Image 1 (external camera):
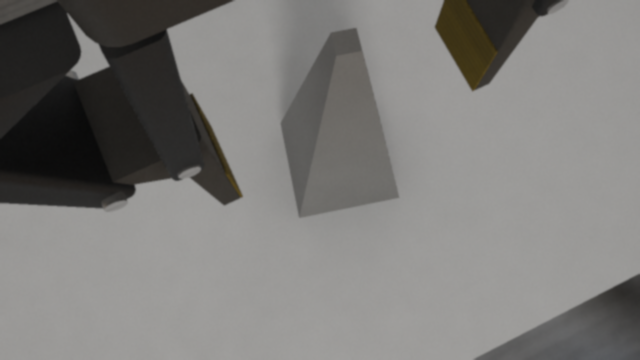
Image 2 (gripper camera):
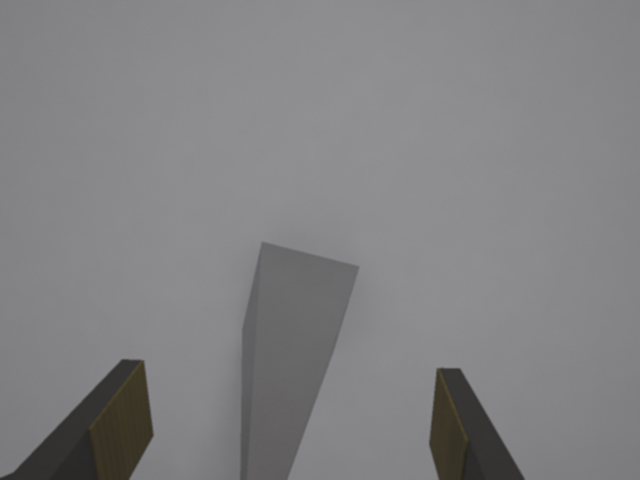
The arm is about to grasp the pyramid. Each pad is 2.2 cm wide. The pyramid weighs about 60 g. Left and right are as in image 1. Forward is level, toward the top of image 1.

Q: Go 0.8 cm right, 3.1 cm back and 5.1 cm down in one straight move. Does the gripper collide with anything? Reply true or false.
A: false
